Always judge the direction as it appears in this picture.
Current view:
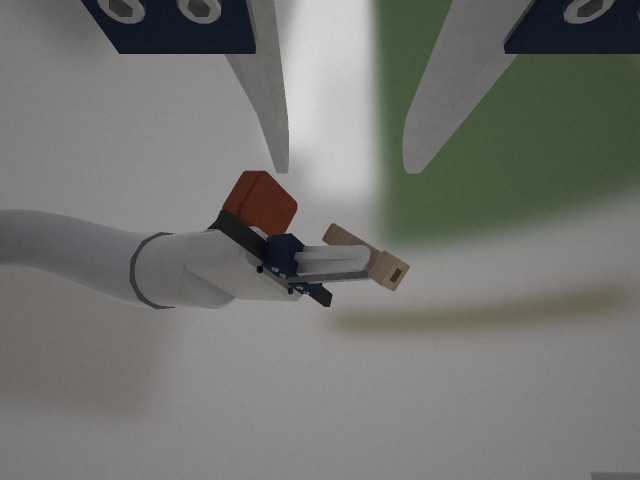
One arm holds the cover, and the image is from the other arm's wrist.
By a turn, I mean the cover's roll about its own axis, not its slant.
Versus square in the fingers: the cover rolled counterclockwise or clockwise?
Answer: Counterclockwise
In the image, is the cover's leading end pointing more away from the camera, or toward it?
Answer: Toward
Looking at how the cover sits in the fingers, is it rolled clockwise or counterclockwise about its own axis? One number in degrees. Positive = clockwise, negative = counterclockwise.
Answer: -11
